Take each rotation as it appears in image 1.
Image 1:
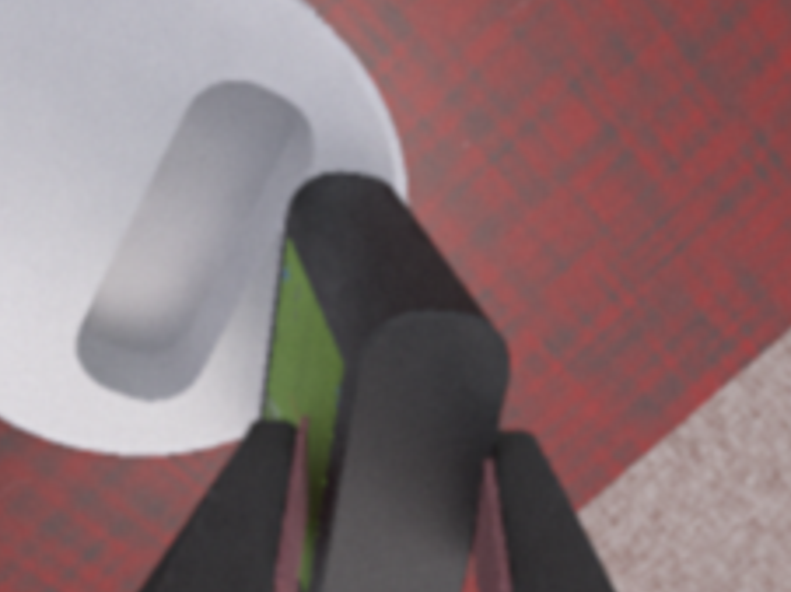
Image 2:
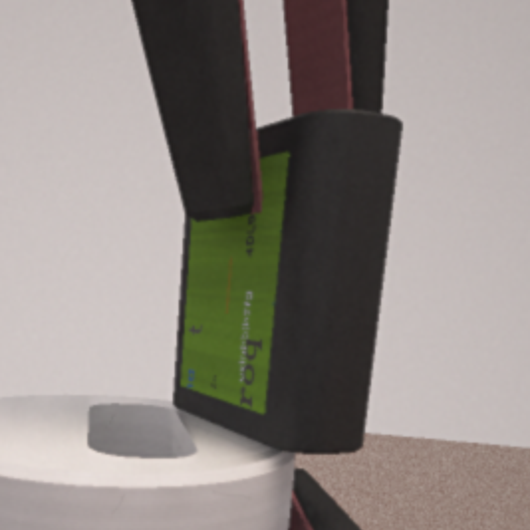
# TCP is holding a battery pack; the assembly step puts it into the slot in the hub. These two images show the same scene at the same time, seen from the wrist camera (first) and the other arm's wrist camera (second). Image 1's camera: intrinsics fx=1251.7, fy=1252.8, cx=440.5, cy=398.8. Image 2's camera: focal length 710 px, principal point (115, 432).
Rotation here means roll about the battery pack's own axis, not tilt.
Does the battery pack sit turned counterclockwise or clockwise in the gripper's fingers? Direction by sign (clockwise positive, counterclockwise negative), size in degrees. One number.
+7
